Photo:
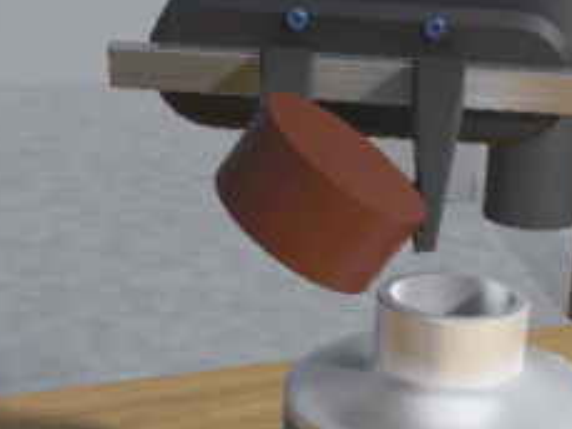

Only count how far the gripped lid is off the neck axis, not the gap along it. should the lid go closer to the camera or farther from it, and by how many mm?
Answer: farther from the camera, 3.1 mm
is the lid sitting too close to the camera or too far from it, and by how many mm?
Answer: too close to the camera, 3.1 mm
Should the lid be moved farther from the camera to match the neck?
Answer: Yes
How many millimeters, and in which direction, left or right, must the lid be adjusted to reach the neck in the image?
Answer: 31.1 mm, right
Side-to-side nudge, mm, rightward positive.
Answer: 31.1 mm
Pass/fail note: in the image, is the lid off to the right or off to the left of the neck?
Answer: Off to the left
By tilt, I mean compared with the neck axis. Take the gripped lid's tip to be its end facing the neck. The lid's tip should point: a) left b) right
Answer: b
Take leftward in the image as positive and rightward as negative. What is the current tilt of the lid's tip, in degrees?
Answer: 34°
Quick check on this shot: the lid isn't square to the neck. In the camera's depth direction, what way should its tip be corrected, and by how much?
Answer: Toward the camera, 5°
